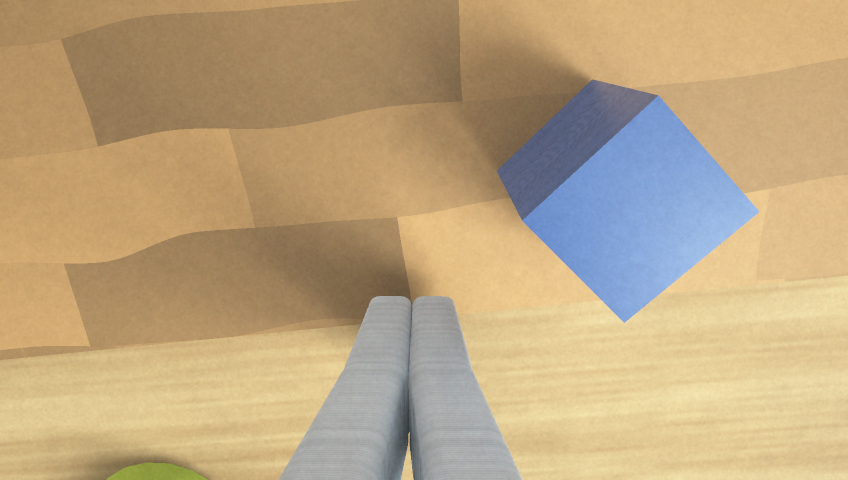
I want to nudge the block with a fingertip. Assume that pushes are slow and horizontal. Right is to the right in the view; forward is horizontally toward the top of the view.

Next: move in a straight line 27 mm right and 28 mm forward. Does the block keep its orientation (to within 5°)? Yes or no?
Yes

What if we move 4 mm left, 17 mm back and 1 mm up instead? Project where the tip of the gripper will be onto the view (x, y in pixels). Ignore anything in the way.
(395, 411)

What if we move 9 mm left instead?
(367, 337)
